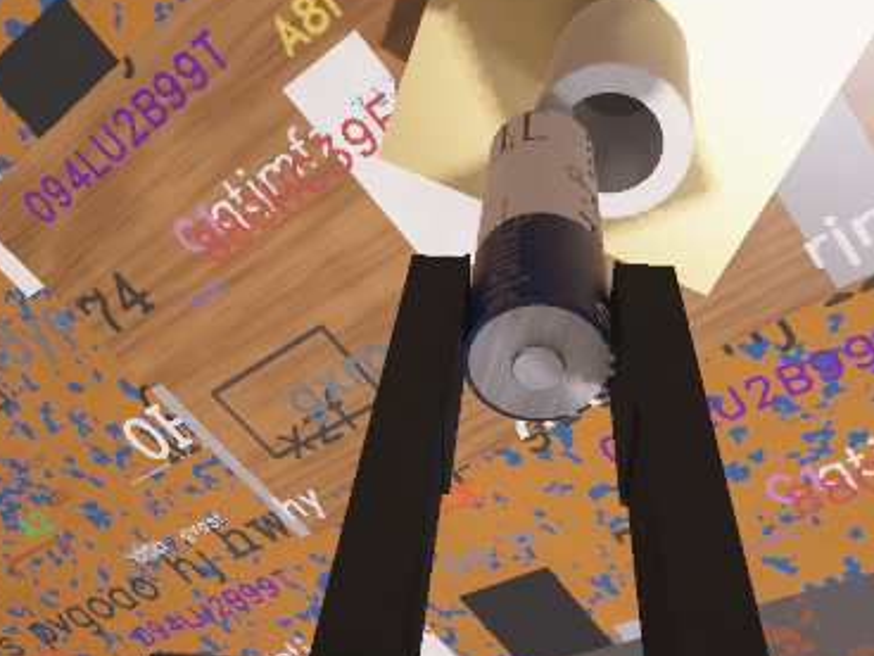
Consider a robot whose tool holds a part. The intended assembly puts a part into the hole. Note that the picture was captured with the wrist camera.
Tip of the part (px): (540, 158)
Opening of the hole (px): (608, 144)
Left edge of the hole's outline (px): (556, 133)
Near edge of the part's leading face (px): (550, 108)
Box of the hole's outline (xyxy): [555, 92, 663, 193]
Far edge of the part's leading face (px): (531, 204)
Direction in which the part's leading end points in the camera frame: [0.09, -0.53, 0.84]
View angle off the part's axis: 23°
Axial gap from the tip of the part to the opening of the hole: 4.4 mm
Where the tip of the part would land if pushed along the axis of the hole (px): (543, 149)
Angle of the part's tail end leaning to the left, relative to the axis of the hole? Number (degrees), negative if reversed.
-6
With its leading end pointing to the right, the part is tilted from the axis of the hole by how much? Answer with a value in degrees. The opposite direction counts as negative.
-6
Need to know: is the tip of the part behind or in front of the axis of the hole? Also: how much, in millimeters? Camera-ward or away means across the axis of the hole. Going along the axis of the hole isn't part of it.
3.9 mm behind
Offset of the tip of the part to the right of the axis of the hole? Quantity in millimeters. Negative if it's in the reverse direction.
-12.7
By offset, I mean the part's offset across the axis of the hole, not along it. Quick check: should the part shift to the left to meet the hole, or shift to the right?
It should shift to the right.
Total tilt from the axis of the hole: 6°
